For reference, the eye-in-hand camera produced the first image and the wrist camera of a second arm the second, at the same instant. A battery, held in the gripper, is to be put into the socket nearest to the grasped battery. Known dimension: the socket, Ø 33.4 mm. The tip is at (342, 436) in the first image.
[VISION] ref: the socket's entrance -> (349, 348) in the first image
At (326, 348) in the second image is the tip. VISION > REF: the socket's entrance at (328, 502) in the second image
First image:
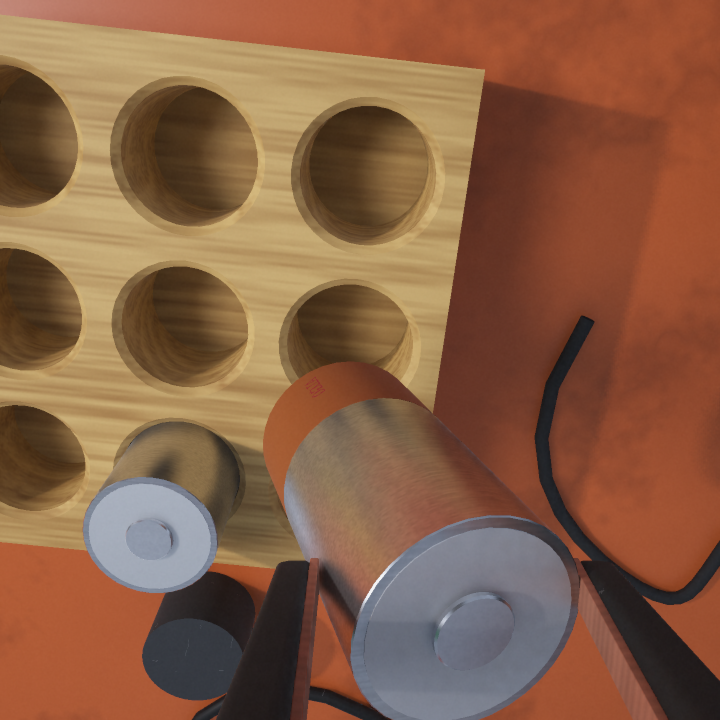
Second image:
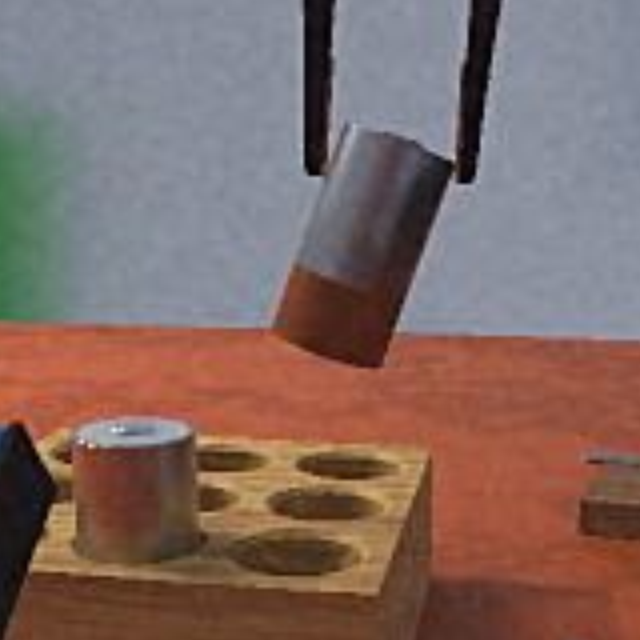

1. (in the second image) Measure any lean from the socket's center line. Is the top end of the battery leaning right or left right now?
Right
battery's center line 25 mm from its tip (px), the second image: (355, 263)
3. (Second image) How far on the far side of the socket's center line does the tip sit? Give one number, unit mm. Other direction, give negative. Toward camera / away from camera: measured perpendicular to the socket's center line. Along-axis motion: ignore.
-3.5
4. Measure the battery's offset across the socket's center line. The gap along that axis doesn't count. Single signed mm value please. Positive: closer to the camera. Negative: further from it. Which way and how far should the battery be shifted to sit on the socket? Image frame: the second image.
-3.5
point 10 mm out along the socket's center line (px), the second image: (327, 469)
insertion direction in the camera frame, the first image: [0.01, -0.34, 0.94]
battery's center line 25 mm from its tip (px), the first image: (381, 495)
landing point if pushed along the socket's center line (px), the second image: (326, 505)
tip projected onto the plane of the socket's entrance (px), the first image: (348, 360)
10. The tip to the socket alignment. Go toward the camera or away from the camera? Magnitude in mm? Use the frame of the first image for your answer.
3.5 mm toward
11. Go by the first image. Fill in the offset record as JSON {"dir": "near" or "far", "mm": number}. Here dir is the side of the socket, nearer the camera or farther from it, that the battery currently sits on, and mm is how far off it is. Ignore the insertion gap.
{"dir": "far", "mm": 3.5}
